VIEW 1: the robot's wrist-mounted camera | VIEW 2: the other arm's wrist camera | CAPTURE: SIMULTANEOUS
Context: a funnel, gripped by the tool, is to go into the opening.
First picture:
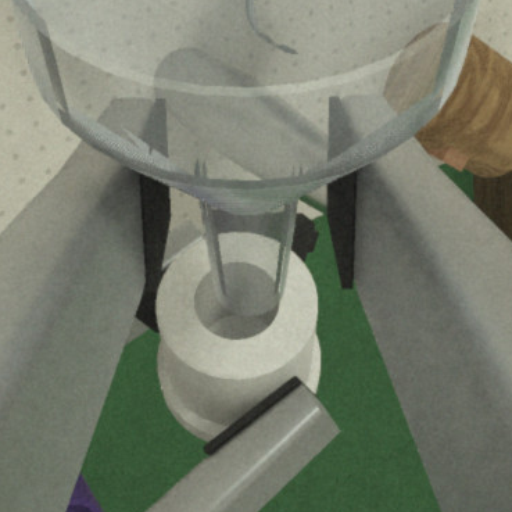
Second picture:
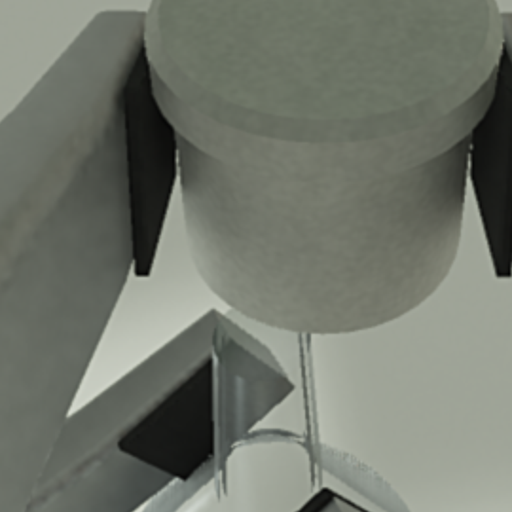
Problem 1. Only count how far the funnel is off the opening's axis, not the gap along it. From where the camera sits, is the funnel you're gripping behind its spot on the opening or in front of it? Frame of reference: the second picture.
In front
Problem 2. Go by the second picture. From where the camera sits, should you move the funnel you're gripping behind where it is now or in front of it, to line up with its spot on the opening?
Behind
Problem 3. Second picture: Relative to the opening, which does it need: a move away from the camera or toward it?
away
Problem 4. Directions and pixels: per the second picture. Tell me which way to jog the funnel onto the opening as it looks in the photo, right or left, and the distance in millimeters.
Right, 6 millimeters
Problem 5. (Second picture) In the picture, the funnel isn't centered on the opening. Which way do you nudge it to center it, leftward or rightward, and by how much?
Rightward, 6 mm
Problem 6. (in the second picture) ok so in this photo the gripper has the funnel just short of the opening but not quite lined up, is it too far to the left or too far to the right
too far to the left
